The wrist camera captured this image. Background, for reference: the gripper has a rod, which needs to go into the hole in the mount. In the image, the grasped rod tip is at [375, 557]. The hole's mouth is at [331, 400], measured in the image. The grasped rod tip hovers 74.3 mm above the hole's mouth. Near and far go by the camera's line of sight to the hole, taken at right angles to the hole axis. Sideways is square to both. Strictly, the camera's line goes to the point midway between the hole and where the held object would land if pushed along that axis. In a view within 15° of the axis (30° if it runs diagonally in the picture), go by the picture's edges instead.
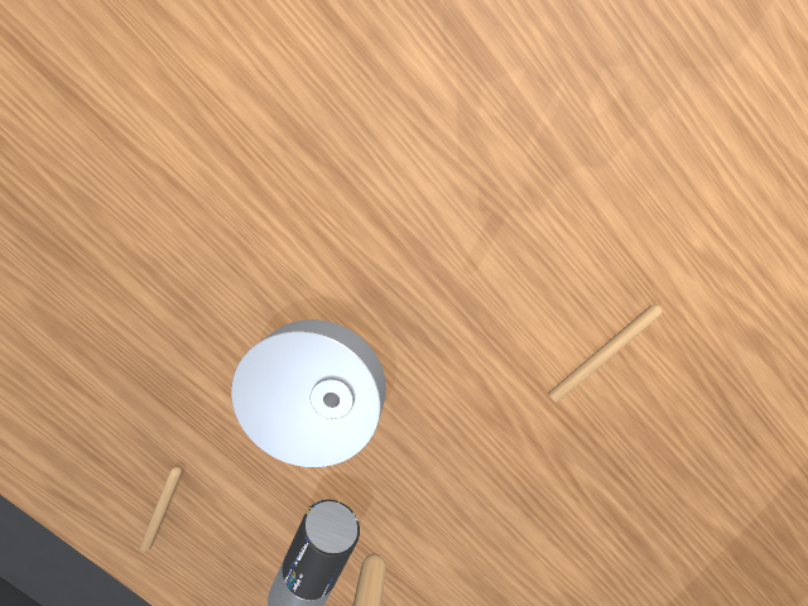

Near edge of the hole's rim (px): [333, 392]
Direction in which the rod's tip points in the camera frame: [0.05, -0.24, 0.97]
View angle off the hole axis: 34 degrees
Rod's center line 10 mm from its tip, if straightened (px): [368, 598]
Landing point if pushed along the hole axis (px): [402, 405]
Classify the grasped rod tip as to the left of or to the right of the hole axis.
Right
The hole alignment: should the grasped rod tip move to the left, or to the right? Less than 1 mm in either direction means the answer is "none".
Left
